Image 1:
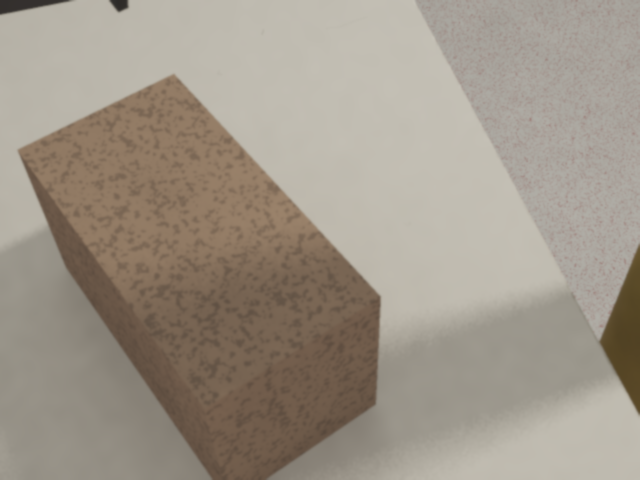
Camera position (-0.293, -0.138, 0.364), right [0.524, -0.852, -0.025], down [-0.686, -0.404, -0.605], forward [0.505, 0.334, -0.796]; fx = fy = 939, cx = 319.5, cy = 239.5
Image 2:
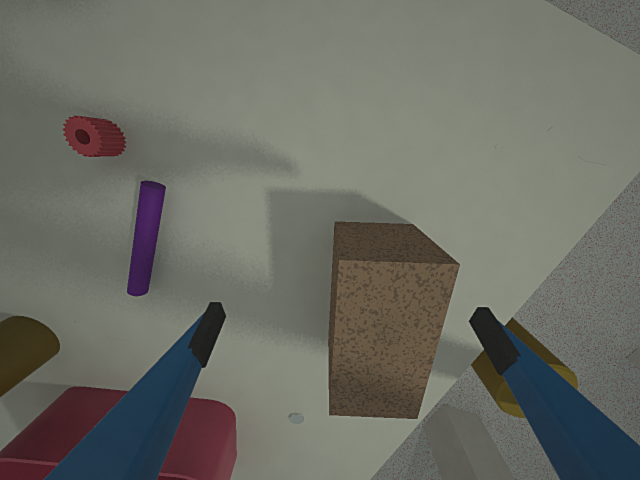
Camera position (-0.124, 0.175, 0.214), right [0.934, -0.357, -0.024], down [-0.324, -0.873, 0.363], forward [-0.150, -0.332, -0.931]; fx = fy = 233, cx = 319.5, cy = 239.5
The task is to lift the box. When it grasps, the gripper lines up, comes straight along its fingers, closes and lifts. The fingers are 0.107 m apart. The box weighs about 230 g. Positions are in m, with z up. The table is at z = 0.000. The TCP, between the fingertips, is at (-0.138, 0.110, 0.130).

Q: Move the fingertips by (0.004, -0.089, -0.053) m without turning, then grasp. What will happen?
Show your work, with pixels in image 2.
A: Open fingertips: (313, 353) and (452, 356)
Their height above the table: 0.078 m
Way in: clear.
The fingers overlap it by 0.007 m from their tips.
Width at the pads: 0.074 m
Once gripped, the pads press on it head-on.
Weight: about 230 g
Center of mass: (373, 314)
The pads can hold that.
Answer: It's held firmly, and lifts cleanly.

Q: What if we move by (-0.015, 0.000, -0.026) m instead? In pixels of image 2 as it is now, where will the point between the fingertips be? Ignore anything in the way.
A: (316, 288)

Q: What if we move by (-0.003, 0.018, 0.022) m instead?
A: (324, 316)

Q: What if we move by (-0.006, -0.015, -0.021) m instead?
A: (341, 311)

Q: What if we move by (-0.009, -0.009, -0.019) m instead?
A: (332, 306)
